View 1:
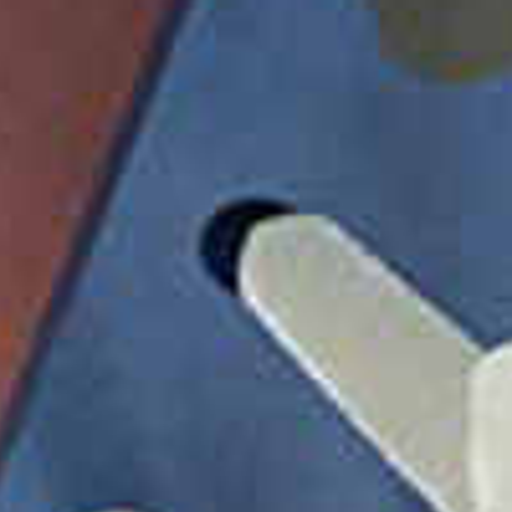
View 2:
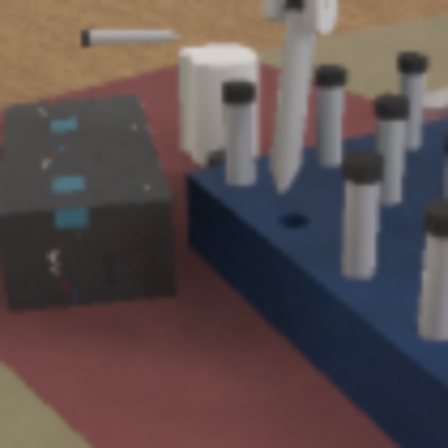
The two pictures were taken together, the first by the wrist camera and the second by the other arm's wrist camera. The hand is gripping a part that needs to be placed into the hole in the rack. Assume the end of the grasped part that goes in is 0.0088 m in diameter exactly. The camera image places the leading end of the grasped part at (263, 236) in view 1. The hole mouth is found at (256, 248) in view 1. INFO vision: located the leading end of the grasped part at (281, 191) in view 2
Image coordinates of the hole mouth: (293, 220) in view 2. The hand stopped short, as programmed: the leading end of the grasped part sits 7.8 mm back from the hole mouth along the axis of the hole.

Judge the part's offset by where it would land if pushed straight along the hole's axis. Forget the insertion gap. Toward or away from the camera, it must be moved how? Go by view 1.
Away from the camera
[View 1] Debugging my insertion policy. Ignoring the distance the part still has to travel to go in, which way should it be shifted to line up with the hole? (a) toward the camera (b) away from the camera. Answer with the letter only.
b
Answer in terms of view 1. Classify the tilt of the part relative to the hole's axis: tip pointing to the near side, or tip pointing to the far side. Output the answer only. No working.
Far side
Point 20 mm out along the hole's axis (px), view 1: (259, 364)
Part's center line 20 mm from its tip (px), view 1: (355, 326)
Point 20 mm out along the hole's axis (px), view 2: (294, 157)
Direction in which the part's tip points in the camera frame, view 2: [-0.11, 0.98, 0.16]
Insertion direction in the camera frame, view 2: [0.02, 0.90, 0.44]
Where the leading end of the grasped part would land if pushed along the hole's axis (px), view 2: (281, 215)
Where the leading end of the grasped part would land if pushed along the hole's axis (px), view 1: (262, 196)
